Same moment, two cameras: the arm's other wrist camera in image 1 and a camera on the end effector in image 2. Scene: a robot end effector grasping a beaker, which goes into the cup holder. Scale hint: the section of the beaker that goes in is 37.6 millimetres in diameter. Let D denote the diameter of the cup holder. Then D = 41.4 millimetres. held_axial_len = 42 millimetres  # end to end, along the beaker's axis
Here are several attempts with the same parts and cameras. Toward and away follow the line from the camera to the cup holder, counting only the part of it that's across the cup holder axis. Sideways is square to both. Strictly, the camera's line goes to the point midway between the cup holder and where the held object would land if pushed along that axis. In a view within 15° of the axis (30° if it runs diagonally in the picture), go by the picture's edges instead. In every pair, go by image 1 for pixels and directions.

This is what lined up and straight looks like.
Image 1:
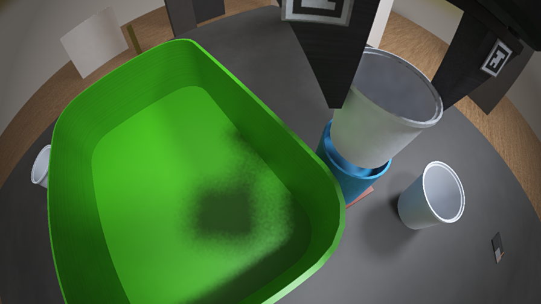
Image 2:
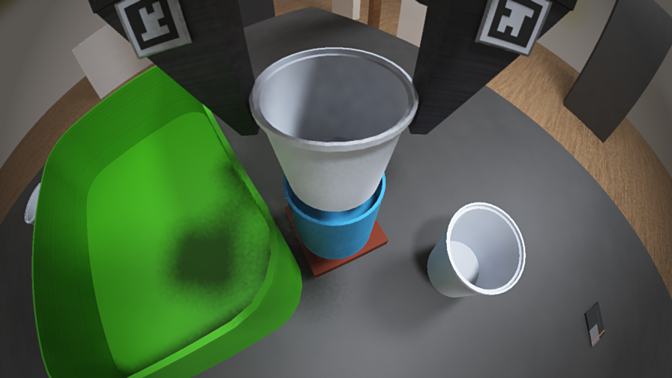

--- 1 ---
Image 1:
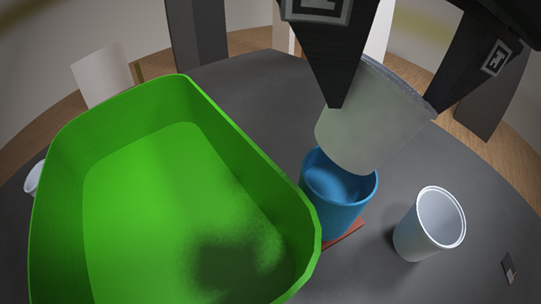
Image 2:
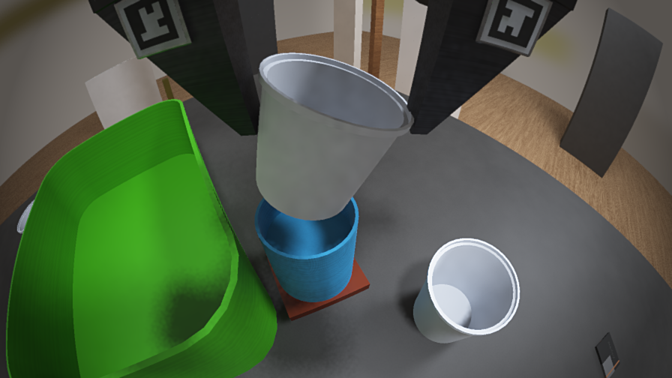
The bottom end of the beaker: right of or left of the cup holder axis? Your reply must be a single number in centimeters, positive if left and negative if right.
+0.21
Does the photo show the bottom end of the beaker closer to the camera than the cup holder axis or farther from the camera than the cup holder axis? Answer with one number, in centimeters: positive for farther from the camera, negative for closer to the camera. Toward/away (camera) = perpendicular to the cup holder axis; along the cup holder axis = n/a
+0.40
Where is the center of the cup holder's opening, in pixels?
(341, 170)
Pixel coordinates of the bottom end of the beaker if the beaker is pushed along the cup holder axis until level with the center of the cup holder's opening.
(339, 164)

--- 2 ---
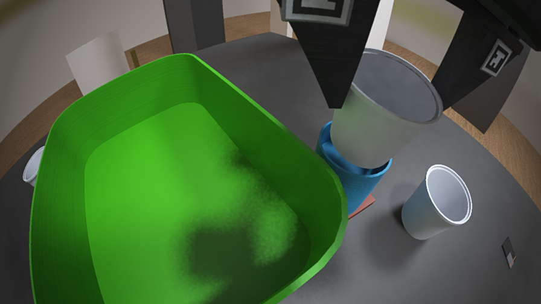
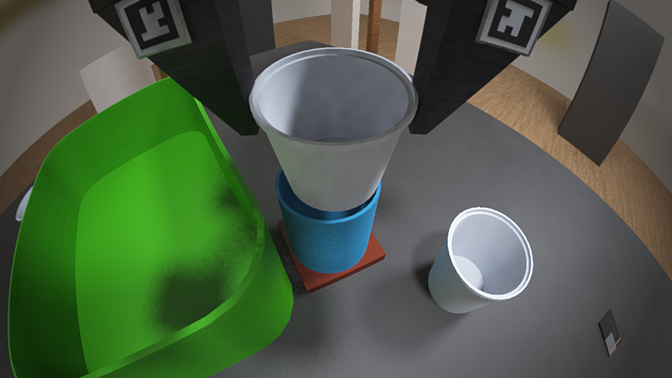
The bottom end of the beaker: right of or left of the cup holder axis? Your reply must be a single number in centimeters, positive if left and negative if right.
-0.13
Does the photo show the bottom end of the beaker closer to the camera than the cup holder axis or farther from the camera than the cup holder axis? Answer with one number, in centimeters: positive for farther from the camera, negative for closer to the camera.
+0.26
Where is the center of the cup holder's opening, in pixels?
(357, 144)
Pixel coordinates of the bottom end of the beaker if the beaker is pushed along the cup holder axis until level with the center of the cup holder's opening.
(360, 142)

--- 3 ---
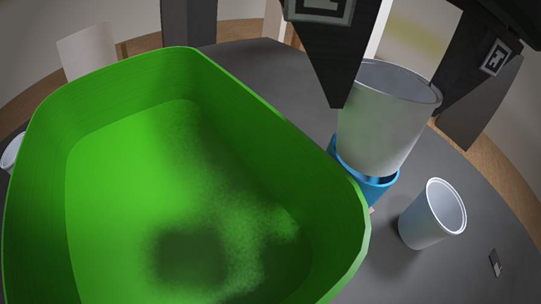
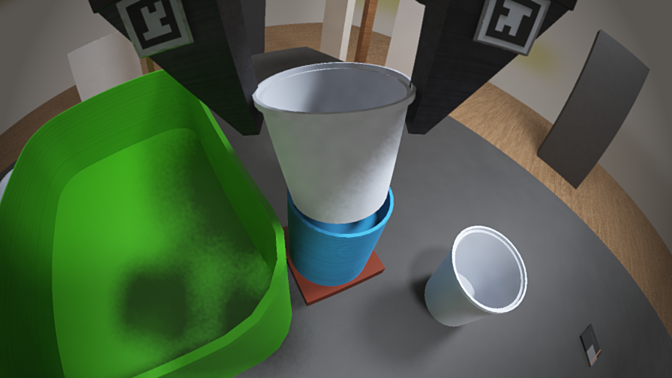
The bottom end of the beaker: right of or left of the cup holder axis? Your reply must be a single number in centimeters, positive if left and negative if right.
0.00
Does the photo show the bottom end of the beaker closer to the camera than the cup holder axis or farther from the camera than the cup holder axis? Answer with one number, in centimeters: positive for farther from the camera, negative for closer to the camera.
-0.24
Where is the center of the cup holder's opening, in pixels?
(367, 153)
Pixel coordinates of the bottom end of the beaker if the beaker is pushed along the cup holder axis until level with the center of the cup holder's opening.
(365, 155)

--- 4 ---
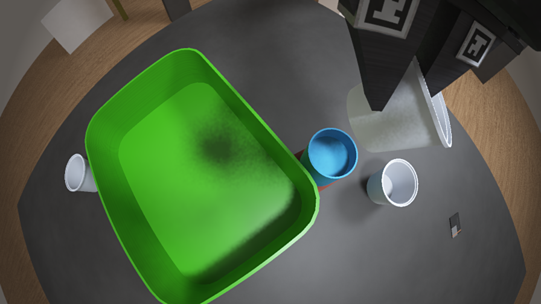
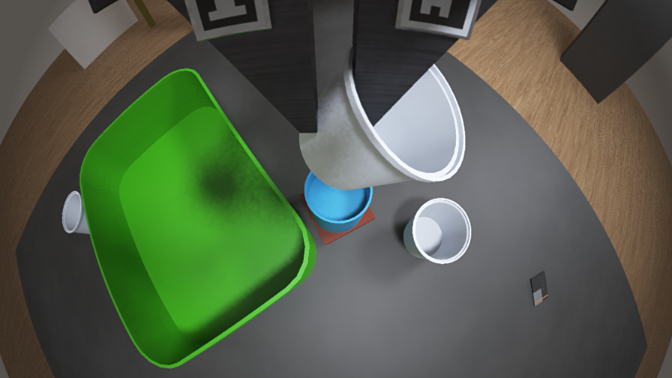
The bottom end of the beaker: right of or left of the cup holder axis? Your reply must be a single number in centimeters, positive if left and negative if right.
0.00
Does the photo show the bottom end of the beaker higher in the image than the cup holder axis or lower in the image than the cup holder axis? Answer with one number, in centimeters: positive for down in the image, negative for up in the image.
0.00
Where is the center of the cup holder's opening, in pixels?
(334, 152)
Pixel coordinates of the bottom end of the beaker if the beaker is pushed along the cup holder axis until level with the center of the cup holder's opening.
(334, 152)
